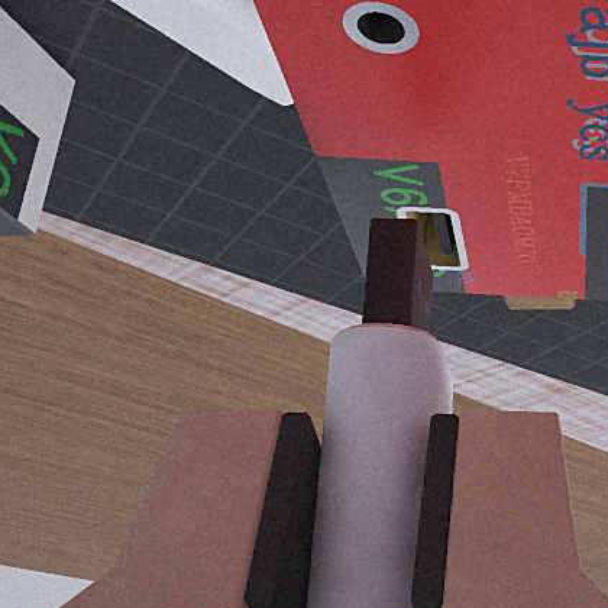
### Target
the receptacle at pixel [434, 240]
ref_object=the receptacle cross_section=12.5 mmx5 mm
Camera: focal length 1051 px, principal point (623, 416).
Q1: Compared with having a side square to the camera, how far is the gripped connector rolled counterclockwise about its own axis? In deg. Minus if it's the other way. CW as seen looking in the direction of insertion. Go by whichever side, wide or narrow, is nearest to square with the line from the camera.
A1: 11
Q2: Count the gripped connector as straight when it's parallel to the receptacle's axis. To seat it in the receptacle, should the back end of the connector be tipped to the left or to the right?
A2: left
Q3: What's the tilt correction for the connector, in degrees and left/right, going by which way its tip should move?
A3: 3° right
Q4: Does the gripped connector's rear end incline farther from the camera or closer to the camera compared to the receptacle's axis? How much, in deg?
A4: farther, 1°
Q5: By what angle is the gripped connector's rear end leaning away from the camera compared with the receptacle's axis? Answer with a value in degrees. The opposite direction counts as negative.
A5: 1
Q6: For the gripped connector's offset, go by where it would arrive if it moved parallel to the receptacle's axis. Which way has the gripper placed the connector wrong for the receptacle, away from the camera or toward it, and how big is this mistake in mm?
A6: Toward the camera, 14 mm.
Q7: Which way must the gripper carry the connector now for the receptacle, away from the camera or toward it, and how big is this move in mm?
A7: Away from the camera, 14 mm.
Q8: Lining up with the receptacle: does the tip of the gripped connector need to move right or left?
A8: right
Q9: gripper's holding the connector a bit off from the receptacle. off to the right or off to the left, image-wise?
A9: to the left
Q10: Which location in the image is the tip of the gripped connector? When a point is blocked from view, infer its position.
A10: (403, 247)
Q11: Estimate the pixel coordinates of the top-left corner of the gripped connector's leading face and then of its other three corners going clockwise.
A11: (369, 216), (417, 217), (434, 274), (391, 273)
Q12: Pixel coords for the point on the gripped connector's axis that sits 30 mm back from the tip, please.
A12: (383, 543)
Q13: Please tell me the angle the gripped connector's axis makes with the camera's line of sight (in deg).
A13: 63°
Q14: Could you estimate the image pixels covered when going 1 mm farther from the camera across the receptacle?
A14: 4.2
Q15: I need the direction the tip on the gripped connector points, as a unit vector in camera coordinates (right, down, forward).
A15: [0.00, -0.95, 0.32]
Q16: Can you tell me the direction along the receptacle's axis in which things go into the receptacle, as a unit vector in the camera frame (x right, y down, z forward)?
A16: [0.04, -0.94, 0.34]
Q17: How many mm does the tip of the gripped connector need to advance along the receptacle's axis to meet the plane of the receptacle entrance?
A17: 9 mm
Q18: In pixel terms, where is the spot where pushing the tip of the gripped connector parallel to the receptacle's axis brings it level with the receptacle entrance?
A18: (413, 168)
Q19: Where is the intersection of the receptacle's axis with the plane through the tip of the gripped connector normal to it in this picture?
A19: (426, 311)
